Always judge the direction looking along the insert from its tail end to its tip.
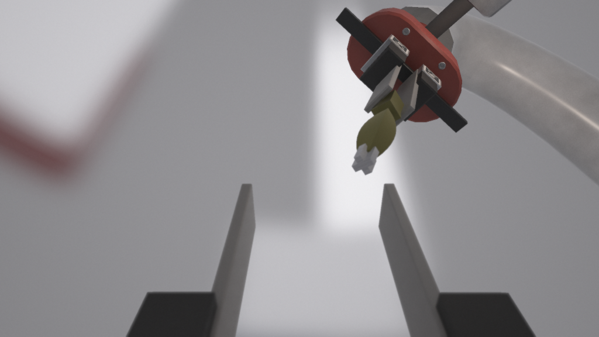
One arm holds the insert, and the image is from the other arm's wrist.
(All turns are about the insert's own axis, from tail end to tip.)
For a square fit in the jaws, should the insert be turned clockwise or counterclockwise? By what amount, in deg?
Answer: 16° clockwise
